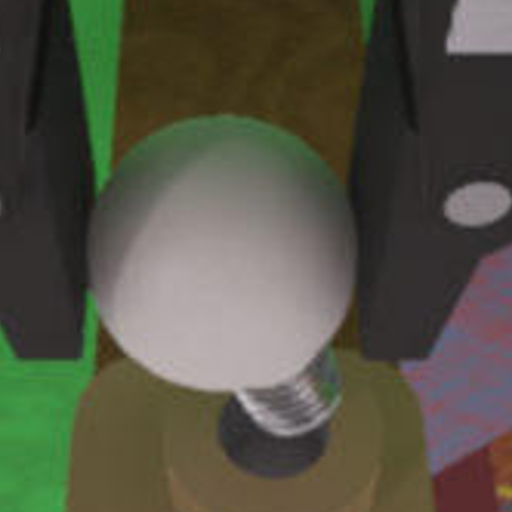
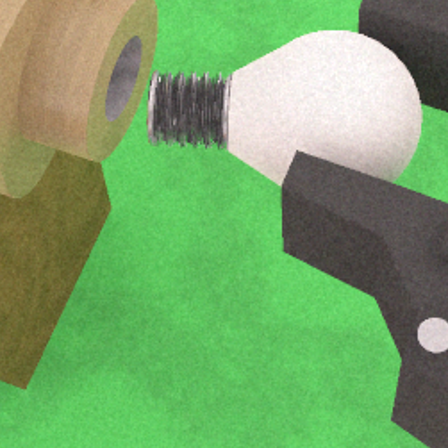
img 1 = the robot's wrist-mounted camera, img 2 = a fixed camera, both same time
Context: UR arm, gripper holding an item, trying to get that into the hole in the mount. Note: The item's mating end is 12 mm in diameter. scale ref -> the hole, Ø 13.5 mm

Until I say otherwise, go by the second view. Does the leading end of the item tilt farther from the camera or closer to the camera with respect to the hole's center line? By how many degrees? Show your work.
If it were straight, the item would be seen about 75° from end-on
It's seen about 82° from end-on
Its rear end leans 82 - 75 = 7° farther from the camera, so its leading end points closer to the camera
=> Closer, 7°
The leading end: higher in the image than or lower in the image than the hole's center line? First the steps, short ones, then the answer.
Leading end at (152, 107), hole at (123, 78)
Gap along the axis ≈ 5.4 mm
Pushed straight in, it lands at (118, 97)
Its miss has a component of 19.0 px down in the image
Scale that way ≈ 6.66 px/mm
Offset = 19.0 / 6.66 = 2.9 mm
=> Lower
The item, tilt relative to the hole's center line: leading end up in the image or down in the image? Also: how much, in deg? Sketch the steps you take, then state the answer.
Leading end at (152, 107)
30 mm back along its center line: (352, 118)
If it were straight, that would be at (341, 169)
The difference has a component of 52.1 px up in the image
At about 6.8 px/mm, that's 52.1 / 6.8 = 7.7 mm
Its rear end leans asin(7.7 / 30) = 15° that way, so its leading end points down in the image
=> Down, 15°
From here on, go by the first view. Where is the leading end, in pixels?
(293, 391)
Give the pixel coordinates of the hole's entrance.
(273, 428)
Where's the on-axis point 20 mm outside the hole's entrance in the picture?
(276, 334)
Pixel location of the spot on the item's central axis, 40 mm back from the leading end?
(177, 168)
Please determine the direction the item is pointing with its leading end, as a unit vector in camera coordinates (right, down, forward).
[0.31, 0.53, 0.79]
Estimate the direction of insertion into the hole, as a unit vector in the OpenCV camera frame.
[0.02, 0.56, 0.83]
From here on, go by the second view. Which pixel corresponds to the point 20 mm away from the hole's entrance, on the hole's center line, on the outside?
(248, 118)
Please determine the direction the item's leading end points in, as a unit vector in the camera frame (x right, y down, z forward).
[-1.00, -0.05, 0.05]
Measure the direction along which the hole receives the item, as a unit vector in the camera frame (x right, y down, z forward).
[-0.94, -0.29, 0.19]
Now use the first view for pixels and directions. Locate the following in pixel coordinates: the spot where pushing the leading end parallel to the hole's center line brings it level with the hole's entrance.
(292, 415)
